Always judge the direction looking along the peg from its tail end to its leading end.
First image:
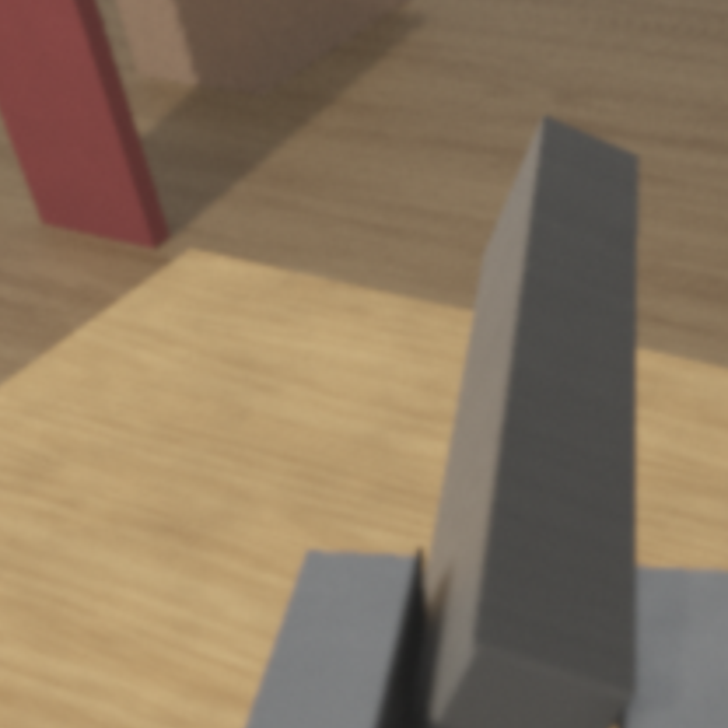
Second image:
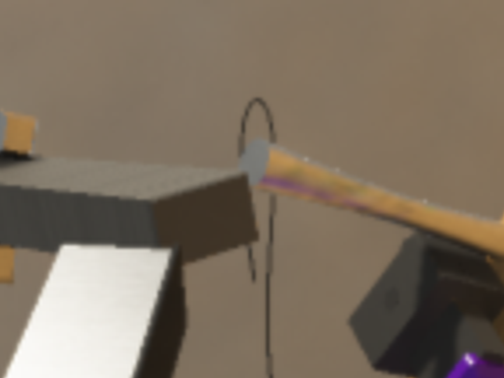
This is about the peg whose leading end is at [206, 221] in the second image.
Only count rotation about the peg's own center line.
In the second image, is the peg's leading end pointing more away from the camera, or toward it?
toward
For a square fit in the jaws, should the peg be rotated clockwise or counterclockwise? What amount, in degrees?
22 degrees counterclockwise
